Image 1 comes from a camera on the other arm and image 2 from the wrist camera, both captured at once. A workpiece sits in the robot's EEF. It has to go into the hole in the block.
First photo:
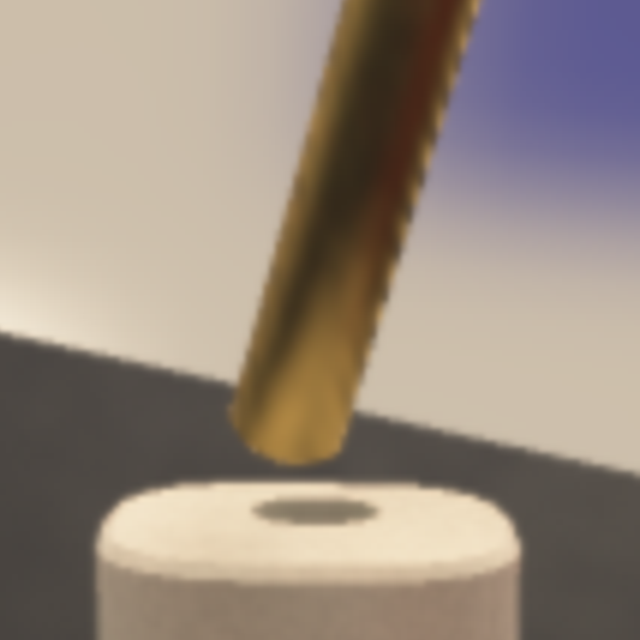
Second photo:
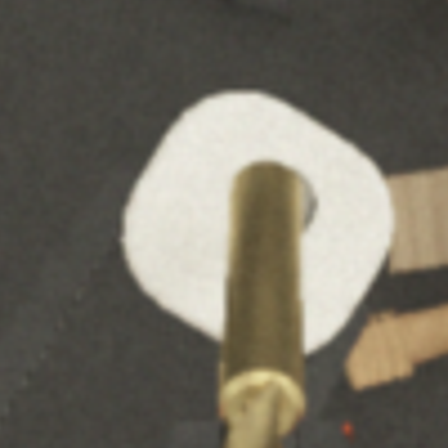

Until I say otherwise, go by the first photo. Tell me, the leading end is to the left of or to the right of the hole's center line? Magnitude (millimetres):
left, 2.0 mm
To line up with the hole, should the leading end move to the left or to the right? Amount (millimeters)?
right, 2.0 mm
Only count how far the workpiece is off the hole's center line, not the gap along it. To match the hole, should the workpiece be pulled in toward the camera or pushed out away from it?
Pulled in
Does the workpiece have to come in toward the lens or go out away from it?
in
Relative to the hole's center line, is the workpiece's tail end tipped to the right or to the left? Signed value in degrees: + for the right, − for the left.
14
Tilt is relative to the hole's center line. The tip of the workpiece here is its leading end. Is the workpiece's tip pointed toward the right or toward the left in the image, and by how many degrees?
Toward the left, 14°
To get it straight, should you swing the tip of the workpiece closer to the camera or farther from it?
closer
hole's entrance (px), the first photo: (315, 510)
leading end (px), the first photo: (284, 435)
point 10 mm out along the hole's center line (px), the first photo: (316, 349)
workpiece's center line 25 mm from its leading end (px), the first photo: (390, 73)
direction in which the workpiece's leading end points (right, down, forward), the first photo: [-0.24, 0.72, 0.65]
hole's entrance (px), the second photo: (277, 204)
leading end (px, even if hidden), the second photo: (266, 187)
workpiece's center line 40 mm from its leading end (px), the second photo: (260, 429)
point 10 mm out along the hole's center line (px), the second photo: (278, 209)
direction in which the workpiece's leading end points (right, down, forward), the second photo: [0.01, -0.63, 0.78]
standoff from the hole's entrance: 4.5 mm
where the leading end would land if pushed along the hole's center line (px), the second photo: (266, 185)
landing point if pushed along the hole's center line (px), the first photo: (283, 507)
